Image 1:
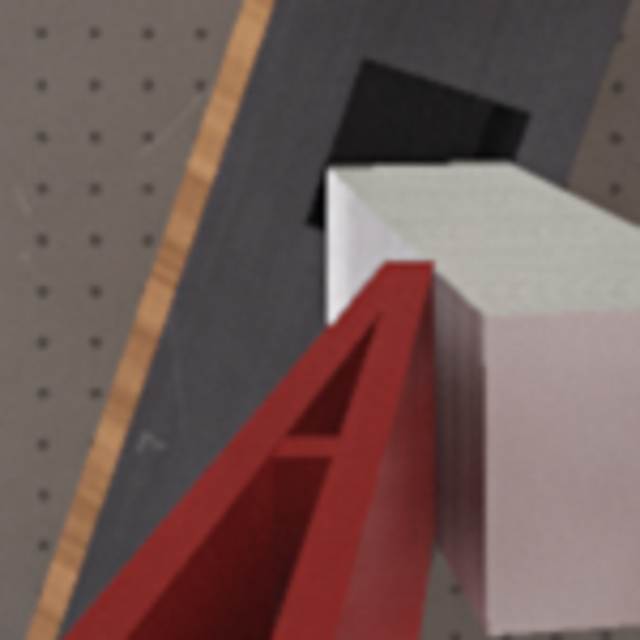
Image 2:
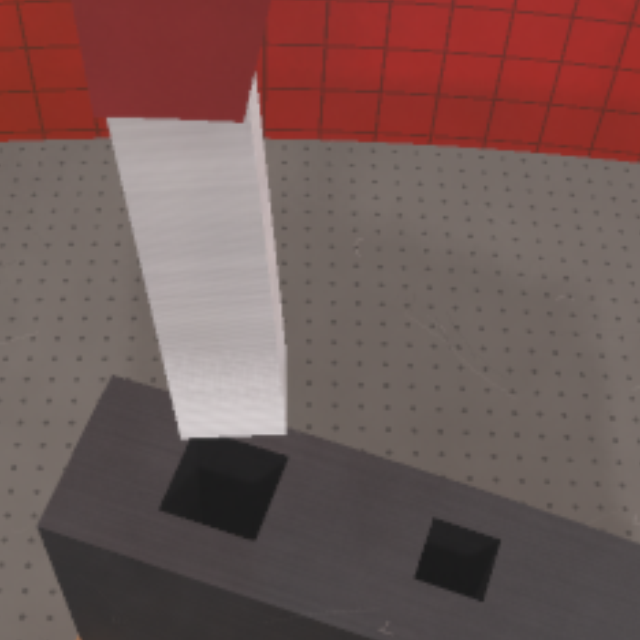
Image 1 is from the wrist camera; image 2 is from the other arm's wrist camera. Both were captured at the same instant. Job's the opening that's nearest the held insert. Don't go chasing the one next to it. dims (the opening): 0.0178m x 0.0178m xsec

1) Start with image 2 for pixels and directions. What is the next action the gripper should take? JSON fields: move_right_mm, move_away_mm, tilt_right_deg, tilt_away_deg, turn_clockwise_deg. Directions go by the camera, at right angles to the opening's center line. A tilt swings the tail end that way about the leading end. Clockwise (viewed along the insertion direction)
{"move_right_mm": -2.1, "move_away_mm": 0.6, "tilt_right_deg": 5, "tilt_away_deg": -7, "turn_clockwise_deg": 19}

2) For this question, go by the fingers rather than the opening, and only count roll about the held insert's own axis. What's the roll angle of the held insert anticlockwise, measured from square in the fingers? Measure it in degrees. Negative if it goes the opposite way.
+1
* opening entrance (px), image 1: (418, 169)
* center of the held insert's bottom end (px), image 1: (419, 257)
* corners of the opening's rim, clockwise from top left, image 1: (362, 56), (532, 113), (473, 280), (304, 225)
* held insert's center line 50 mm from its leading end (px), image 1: (536, 367)
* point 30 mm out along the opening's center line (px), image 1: (426, 237)
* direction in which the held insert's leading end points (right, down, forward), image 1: [-0.20, 0.01, 0.98]
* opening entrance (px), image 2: (224, 482)
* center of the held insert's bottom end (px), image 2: (234, 395)
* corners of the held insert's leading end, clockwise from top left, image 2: (186, 360), (286, 355), (286, 434), (180, 438)
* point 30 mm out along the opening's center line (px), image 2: (220, 387)
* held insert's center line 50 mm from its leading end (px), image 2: (190, 127)
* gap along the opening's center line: 28 mm
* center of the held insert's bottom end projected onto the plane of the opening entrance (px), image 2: (236, 485)
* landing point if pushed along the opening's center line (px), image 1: (413, 190)
